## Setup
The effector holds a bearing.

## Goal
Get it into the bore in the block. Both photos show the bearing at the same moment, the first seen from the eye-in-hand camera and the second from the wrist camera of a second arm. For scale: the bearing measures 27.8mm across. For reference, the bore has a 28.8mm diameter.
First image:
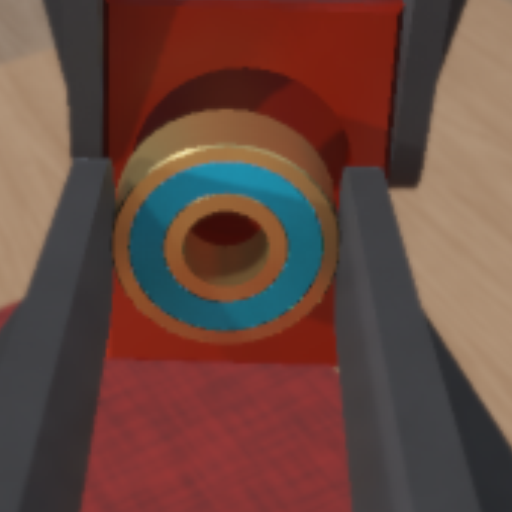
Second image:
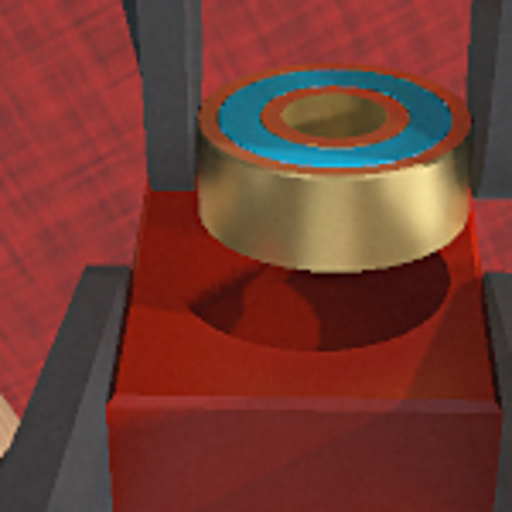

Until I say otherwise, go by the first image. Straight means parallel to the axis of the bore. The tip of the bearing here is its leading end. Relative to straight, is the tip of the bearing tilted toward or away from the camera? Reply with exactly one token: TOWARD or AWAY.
TOWARD
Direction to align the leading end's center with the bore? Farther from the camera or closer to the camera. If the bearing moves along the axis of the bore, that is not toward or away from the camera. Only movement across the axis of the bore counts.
closer
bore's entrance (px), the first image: [242, 171]
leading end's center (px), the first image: [225, 210]
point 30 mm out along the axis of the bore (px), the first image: [243, 283]
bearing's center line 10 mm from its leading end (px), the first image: [225, 249]
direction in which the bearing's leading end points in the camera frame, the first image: [0.00, -0.50, 0.87]
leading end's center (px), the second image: [334, 205]
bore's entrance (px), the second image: [312, 273]
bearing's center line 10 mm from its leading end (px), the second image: [334, 115]
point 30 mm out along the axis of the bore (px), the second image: [317, 2]
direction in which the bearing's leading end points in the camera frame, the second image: [-0.02, 0.84, 0.55]
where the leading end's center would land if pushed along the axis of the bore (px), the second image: [332, 263]
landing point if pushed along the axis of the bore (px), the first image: [225, 186]
